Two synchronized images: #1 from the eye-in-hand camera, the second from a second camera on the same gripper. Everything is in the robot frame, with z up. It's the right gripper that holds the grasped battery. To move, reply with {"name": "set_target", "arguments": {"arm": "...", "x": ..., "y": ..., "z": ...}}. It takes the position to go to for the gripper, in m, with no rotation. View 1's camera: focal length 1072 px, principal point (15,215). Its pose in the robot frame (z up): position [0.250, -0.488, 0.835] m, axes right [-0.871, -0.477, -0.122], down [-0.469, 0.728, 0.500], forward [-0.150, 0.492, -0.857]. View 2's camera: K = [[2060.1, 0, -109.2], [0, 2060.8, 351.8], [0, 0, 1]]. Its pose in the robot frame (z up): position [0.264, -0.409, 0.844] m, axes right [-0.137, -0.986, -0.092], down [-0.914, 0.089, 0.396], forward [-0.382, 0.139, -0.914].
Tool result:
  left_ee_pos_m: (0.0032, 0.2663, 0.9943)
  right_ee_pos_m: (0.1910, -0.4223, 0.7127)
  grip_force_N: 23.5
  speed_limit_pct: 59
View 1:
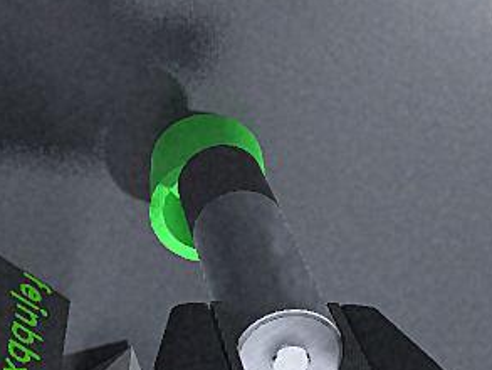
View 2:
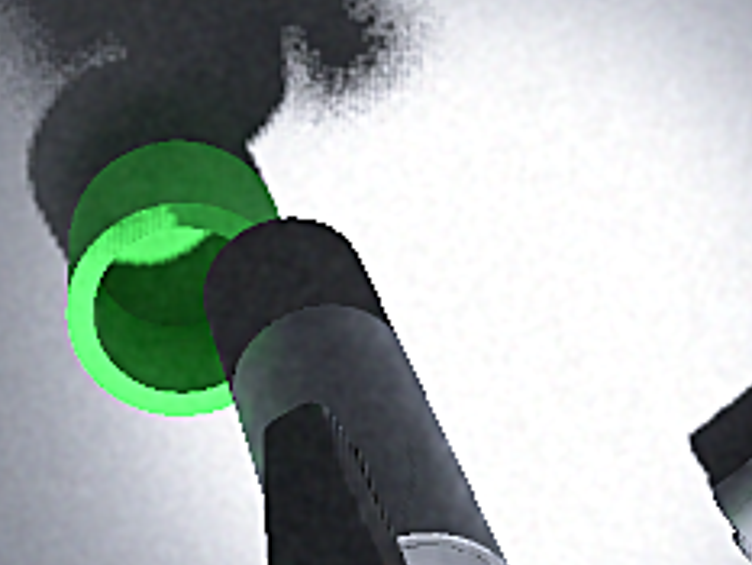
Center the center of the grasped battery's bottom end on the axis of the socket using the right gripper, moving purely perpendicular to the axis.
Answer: {"name": "set_target", "arguments": {"arm": "right", "x": 0.1867, "y": -0.4134, "z": 0.7127}}
